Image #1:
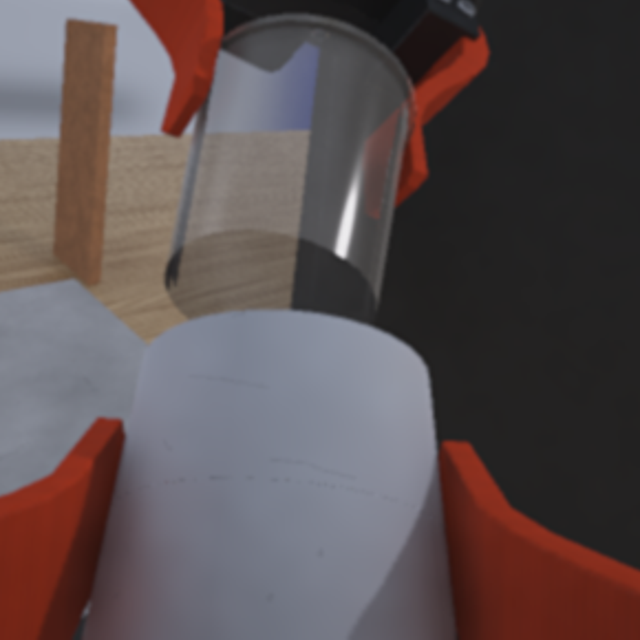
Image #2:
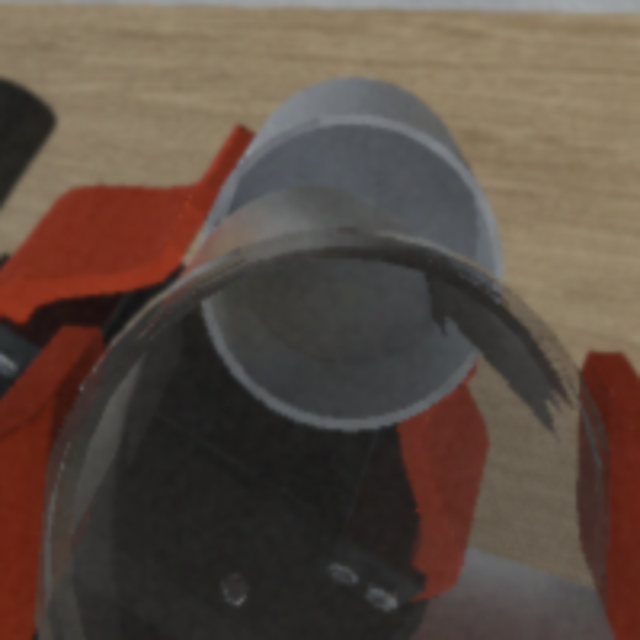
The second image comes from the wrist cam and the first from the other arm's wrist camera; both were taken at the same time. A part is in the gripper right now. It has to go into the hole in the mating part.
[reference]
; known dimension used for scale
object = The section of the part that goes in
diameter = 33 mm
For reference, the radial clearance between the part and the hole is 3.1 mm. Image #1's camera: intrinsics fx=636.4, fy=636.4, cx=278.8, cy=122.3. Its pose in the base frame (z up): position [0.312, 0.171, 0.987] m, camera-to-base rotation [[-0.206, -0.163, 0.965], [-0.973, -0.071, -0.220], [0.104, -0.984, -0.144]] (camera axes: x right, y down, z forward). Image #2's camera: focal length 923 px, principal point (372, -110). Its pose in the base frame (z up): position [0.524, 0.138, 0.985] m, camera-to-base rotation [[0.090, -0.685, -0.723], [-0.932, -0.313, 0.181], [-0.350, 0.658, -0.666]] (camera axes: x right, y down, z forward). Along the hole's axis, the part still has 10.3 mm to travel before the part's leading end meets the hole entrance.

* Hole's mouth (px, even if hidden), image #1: (284, 380)
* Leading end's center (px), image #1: (268, 298)
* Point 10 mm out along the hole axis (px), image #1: (287, 318)
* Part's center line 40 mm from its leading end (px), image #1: (300, 126)
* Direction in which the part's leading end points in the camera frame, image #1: [-0.15, 0.66, -0.74]
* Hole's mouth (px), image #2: (351, 269)
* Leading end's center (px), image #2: (308, 320)
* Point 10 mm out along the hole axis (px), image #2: (350, 295)
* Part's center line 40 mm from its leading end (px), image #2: (330, 497)
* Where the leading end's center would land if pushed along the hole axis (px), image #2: (312, 291)
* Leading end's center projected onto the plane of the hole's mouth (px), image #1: (263, 363)

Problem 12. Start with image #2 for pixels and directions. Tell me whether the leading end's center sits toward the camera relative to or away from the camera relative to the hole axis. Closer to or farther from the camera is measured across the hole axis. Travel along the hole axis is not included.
Away

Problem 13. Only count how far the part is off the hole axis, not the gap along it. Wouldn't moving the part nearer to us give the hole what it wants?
Yes

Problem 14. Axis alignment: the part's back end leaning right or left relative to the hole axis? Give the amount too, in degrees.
Right, 6°

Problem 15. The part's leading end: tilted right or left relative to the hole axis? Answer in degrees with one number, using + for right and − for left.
-6
